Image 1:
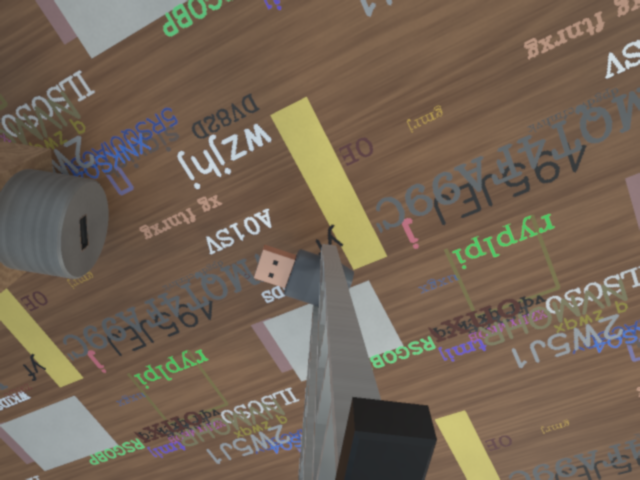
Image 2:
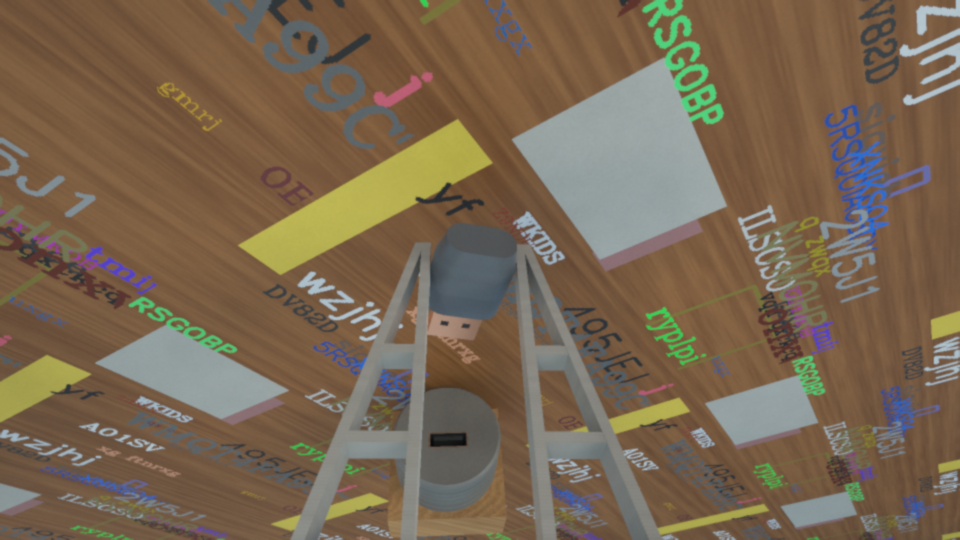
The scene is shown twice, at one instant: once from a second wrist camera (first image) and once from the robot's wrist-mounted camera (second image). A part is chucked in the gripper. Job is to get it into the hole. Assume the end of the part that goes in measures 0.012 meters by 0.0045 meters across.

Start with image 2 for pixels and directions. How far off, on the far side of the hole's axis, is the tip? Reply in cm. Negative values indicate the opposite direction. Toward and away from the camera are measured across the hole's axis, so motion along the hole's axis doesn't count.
0.00
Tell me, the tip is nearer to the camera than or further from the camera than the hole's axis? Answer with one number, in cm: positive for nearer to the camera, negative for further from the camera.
0.00
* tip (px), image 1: (258, 261)
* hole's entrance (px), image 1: (83, 232)
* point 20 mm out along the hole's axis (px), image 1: (139, 241)
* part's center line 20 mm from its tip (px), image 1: (312, 278)
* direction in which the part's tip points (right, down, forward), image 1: [-0.94, -0.32, -0.09]
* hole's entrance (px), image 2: (448, 439)
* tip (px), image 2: (450, 330)
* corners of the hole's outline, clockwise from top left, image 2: (429, 433), (466, 432), (466, 446), (429, 447)
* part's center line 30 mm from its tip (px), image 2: (478, 249)
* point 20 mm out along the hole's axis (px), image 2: (449, 411)
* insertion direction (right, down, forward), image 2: [-0.05, 0.65, 0.76]
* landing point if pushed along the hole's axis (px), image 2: (448, 439)
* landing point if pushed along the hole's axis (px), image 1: (83, 232)
